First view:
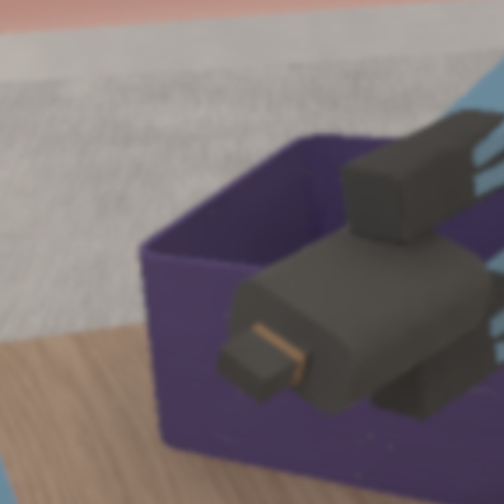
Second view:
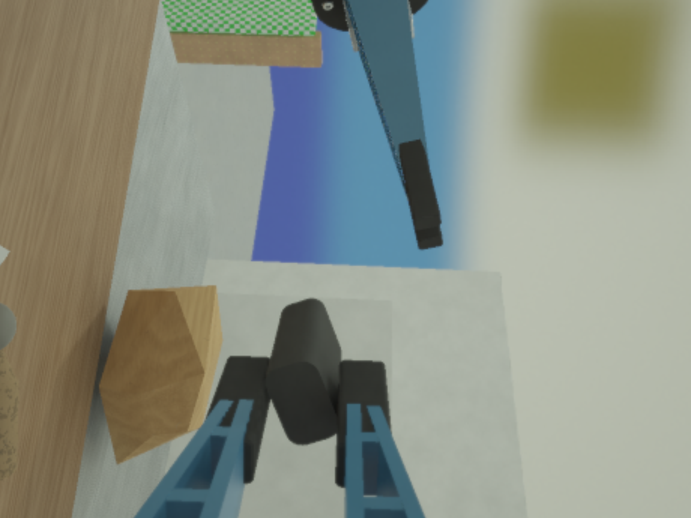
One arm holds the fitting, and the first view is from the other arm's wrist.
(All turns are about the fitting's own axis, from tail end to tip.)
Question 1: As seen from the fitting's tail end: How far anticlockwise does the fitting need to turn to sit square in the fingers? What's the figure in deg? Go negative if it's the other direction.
-21.1

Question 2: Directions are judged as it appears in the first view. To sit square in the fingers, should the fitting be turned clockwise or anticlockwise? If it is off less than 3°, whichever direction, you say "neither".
Anticlockwise

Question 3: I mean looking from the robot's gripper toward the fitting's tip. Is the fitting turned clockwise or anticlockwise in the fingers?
Anticlockwise

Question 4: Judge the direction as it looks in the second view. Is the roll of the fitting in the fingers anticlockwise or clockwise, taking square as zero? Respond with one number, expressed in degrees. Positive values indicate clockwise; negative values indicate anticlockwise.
-21.1
